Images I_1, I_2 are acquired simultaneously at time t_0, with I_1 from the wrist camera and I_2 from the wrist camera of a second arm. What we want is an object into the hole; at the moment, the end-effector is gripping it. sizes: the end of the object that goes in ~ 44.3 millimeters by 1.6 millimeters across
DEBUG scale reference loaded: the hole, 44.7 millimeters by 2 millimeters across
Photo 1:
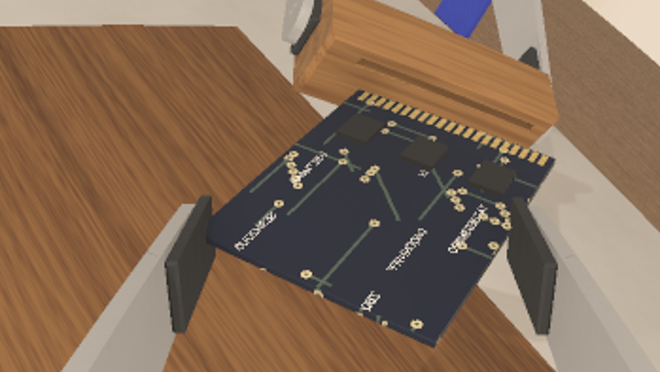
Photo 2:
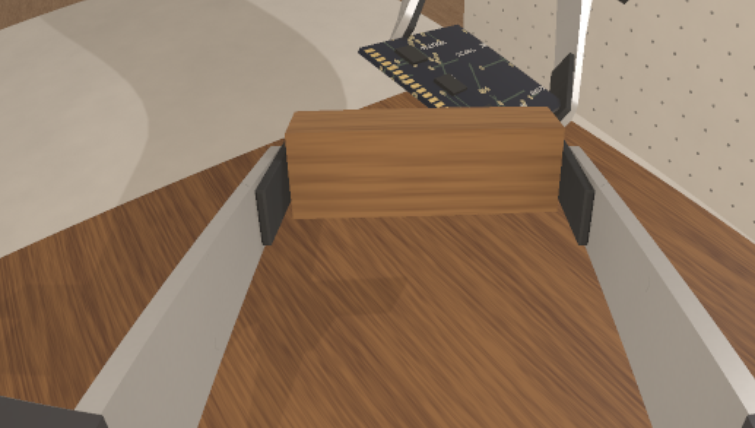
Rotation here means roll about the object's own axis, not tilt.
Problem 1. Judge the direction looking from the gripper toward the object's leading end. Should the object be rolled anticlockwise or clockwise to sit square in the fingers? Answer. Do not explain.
anticlockwise

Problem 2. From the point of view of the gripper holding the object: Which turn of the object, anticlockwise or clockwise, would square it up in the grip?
anticlockwise
